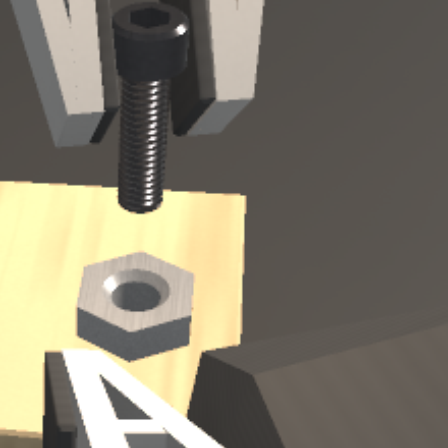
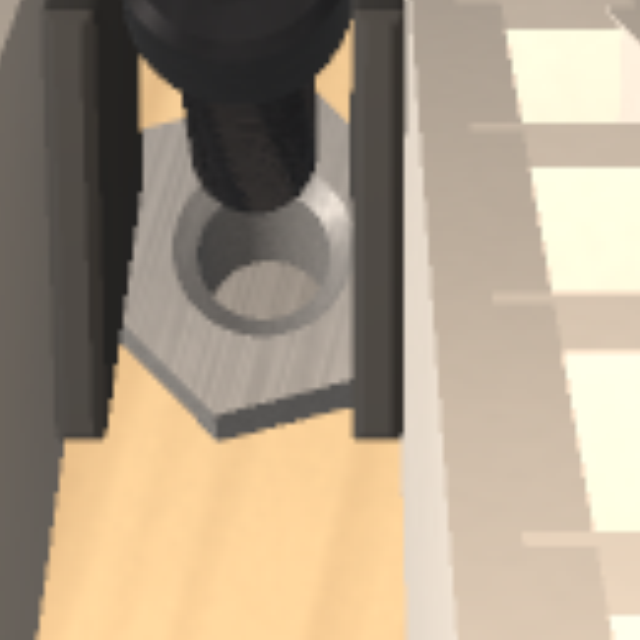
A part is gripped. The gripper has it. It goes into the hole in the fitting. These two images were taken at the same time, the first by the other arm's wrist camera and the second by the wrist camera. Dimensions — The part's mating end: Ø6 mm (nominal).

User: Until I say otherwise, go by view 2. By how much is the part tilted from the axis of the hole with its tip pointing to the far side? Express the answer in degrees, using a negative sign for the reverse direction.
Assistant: 0
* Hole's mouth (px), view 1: (136, 289)
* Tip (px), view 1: (139, 201)
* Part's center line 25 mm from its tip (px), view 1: (149, 22)
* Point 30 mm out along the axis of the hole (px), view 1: (144, 98)
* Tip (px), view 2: (255, 155)
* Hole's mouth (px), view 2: (263, 247)
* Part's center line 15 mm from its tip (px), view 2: (243, 41)
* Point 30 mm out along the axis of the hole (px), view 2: (245, 37)
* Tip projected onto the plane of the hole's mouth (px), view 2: (263, 248)
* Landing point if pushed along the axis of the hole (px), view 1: (136, 289)
